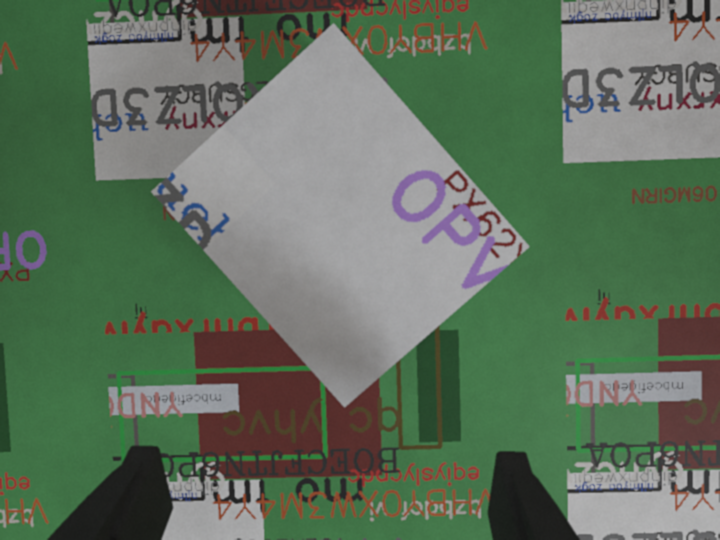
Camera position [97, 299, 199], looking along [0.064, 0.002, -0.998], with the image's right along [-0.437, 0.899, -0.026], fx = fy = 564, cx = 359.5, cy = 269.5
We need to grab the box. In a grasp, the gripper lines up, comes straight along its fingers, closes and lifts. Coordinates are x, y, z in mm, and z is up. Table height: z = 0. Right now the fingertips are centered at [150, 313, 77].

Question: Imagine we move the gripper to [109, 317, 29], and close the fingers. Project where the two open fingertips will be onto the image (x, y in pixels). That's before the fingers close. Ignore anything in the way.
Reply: [292, 299] and [531, 301]

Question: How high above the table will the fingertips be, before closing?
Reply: 29 mm

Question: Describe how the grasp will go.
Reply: A finger hits the box on the way in.

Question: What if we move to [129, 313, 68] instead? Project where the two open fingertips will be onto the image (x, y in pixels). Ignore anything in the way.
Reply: [218, 383] and [524, 387]

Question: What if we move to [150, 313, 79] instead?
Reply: [160, 481] and [490, 486]

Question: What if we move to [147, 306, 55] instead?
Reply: [178, 421] and [454, 425]

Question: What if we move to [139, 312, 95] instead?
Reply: [148, 461] and [529, 467]

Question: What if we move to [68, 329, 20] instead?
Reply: [387, 195] and [618, 196]

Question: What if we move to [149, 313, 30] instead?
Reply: [225, 408] and [461, 411]
